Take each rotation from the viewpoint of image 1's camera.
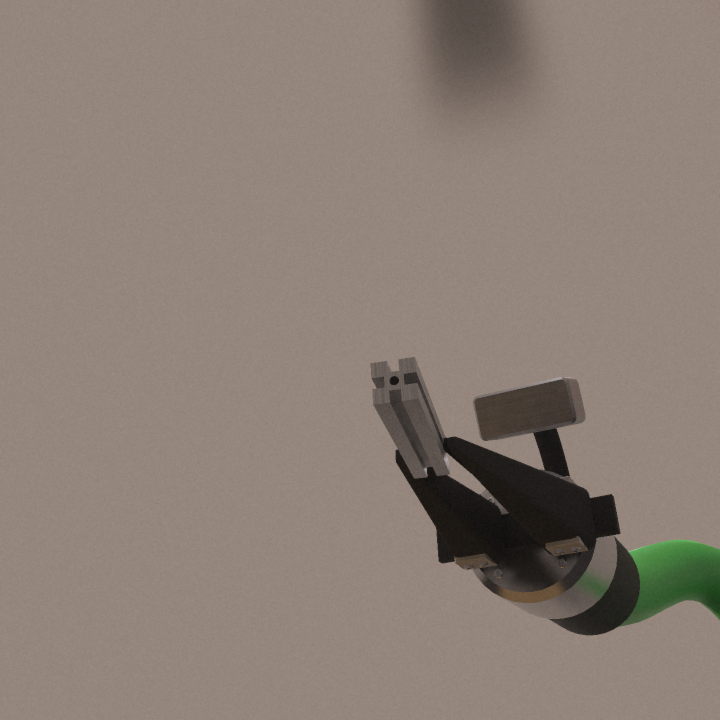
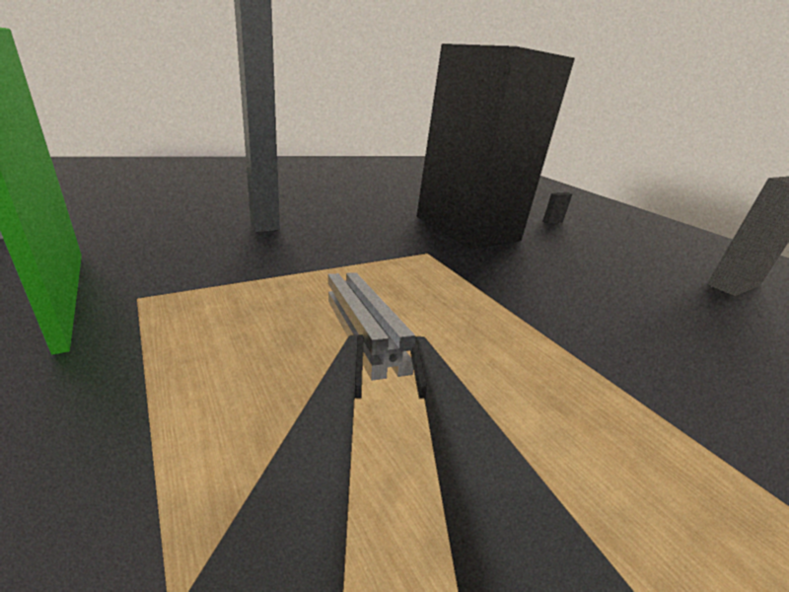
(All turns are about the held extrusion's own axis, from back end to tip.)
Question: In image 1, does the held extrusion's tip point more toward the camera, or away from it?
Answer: Toward
